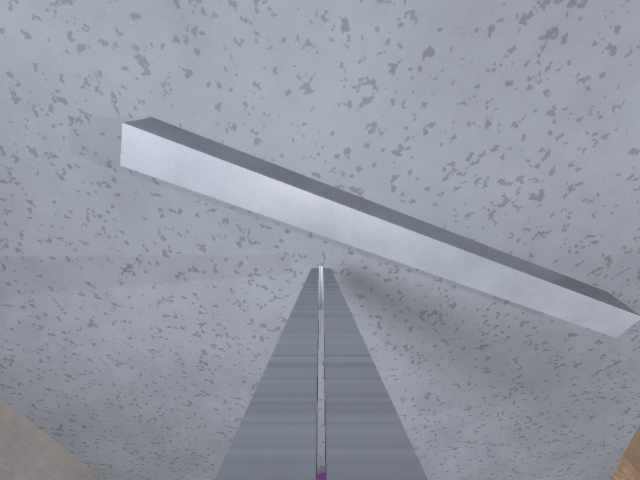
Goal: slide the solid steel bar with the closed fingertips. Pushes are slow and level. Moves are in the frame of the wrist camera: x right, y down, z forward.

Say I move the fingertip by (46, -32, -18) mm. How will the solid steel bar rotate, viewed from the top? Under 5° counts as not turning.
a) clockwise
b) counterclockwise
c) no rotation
a

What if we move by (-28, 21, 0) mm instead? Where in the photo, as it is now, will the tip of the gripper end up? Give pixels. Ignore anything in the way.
(268, 315)

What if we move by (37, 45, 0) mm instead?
(391, 362)
